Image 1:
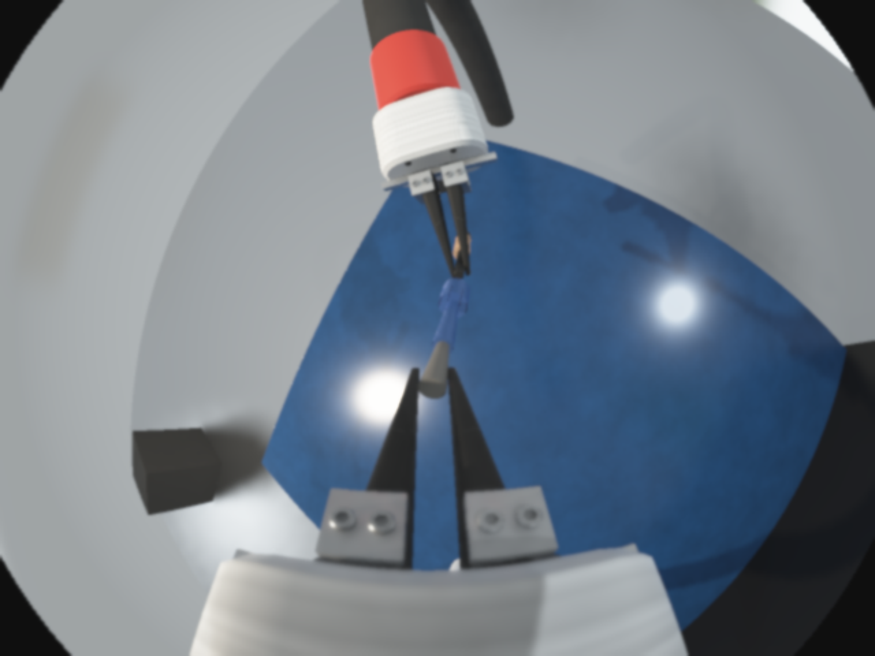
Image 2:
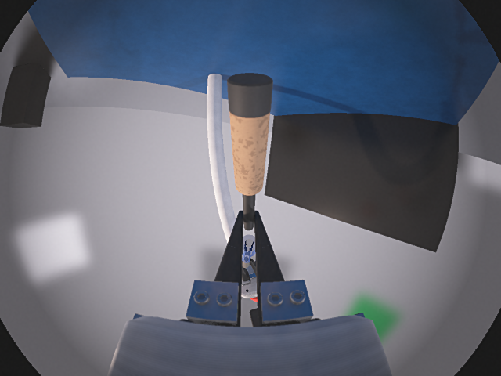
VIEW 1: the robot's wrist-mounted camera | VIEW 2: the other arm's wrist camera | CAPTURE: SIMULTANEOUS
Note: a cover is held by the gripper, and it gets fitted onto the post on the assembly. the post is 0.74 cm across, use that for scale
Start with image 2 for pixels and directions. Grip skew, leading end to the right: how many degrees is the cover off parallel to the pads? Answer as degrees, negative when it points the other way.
10
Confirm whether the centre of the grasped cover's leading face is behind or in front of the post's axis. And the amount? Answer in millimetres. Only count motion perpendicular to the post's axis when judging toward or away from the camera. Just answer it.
In front, 2.2 mm
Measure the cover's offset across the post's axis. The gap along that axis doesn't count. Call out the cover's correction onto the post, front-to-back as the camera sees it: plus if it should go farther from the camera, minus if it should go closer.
+2.2 mm
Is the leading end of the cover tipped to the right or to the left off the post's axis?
Right
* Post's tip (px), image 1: (458, 275)
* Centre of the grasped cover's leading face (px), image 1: (456, 290)
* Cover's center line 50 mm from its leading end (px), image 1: (445, 336)
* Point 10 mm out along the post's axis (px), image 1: (458, 280)
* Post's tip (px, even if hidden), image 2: (248, 226)
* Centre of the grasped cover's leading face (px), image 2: (249, 242)
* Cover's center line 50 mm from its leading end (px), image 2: (246, 257)
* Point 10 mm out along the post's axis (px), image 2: (248, 231)
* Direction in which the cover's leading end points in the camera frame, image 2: [0.05, -0.63, -0.78]
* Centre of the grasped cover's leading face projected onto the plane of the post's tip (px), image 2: (249, 229)
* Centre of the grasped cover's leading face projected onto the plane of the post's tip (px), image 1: (459, 272)
